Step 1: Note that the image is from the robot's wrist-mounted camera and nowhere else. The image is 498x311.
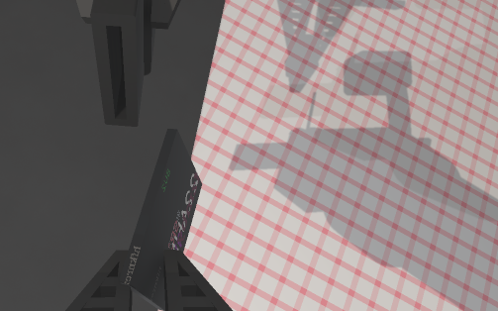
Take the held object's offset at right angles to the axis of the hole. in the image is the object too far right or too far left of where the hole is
too far right
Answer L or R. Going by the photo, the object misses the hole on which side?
R
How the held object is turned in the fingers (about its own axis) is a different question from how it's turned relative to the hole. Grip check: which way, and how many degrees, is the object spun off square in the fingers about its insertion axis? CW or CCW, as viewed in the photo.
CCW 19°
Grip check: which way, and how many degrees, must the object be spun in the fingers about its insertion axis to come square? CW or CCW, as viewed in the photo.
CW 19°
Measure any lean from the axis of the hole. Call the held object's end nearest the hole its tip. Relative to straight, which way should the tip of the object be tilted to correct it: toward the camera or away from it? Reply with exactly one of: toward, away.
away
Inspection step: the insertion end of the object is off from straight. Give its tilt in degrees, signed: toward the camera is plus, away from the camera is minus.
6°
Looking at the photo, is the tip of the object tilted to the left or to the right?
To the right.
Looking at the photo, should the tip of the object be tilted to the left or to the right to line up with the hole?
To the left.
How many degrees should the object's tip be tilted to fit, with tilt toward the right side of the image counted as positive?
-11°
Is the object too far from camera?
Yes
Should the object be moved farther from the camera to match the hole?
No
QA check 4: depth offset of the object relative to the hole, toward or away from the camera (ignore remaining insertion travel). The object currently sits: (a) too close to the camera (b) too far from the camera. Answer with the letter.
b
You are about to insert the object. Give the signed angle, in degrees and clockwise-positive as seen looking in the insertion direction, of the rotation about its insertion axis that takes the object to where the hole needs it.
+18°
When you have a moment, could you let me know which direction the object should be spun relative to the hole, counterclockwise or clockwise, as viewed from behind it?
Clockwise
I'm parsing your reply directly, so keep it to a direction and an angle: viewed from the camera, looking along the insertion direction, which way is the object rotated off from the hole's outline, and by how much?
counterclockwise 18°
